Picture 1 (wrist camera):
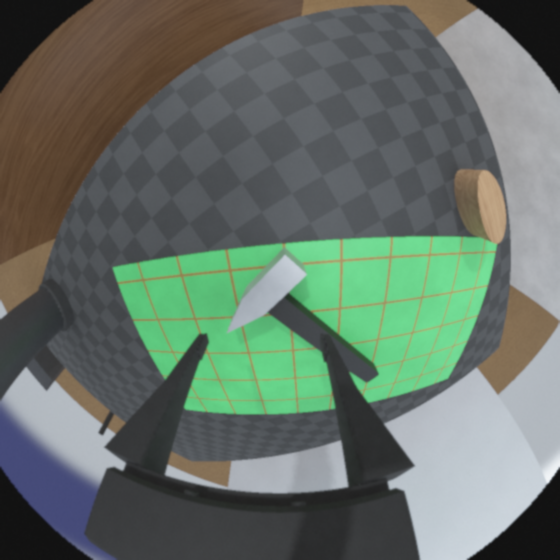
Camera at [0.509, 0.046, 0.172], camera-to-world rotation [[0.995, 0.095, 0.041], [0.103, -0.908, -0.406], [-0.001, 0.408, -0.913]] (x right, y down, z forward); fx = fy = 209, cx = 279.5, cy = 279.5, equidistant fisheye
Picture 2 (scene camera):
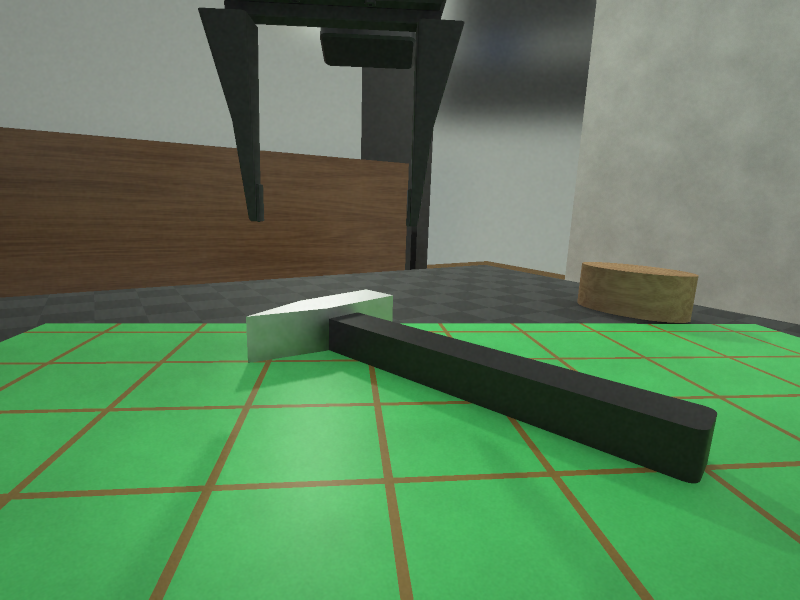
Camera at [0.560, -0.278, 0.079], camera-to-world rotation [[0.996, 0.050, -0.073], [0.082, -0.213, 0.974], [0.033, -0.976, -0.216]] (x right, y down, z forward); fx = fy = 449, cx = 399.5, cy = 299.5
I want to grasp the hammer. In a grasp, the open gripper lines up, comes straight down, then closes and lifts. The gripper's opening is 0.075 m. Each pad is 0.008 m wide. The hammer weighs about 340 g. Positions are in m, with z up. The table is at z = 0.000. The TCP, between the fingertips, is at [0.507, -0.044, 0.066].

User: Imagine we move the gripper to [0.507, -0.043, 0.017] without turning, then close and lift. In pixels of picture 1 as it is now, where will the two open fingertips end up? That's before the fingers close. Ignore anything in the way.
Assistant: [224, 300] and [310, 300]

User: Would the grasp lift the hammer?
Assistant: Yes

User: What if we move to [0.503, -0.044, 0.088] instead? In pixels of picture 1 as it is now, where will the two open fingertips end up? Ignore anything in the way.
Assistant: [193, 358] and [319, 360]

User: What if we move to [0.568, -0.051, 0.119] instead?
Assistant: [302, 422] and [423, 400]

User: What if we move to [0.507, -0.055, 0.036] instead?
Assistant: [219, 323] and [311, 323]

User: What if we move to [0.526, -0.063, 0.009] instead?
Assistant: [246, 317] and [325, 316]
